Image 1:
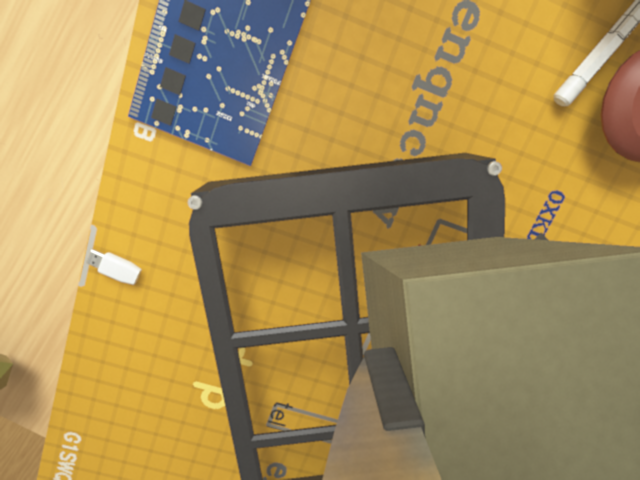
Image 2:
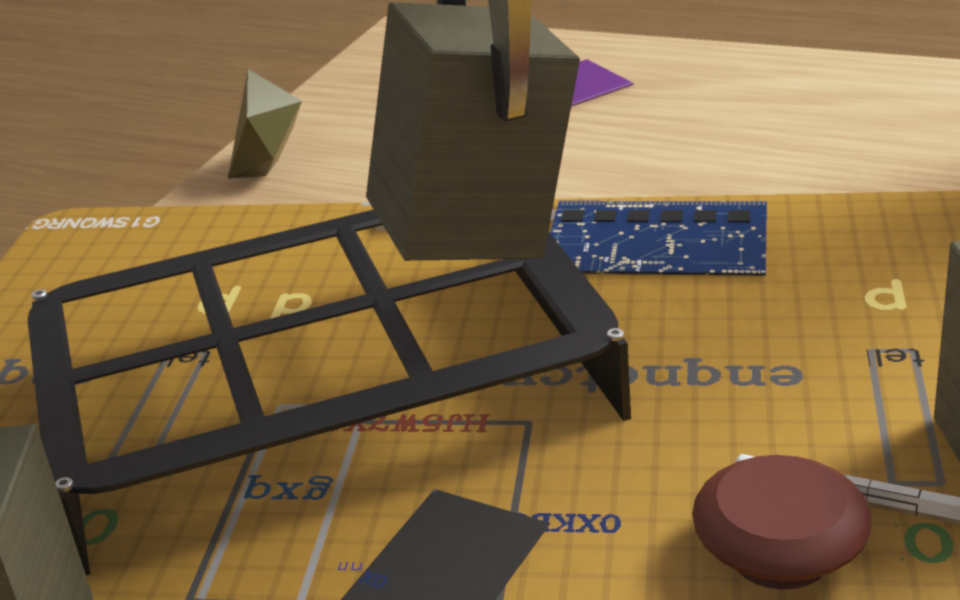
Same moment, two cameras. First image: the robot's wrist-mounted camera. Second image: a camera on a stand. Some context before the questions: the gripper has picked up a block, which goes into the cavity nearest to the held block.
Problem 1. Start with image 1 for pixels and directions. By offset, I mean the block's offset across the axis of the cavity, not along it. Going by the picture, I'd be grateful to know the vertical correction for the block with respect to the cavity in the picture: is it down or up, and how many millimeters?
Up, 6 mm
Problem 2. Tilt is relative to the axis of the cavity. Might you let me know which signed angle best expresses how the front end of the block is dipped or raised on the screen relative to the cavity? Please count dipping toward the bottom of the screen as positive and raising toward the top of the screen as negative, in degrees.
+15°
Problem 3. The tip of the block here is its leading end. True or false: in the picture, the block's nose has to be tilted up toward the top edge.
True
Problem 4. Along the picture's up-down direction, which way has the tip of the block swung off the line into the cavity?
Downward
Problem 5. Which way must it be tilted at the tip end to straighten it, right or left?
left
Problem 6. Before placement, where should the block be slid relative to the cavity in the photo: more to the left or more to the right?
It should be slid more to the right.
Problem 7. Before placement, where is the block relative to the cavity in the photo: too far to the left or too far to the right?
It's too far to the left.
